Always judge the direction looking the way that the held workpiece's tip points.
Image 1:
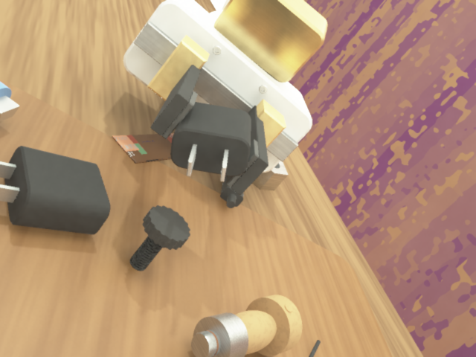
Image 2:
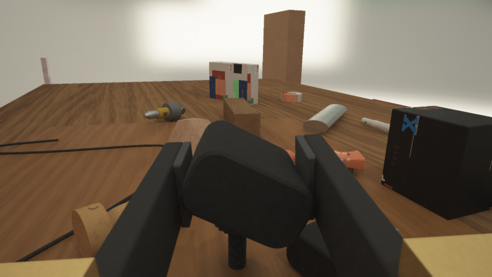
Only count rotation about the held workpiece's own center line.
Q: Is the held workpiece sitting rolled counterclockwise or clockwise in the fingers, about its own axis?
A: Clockwise
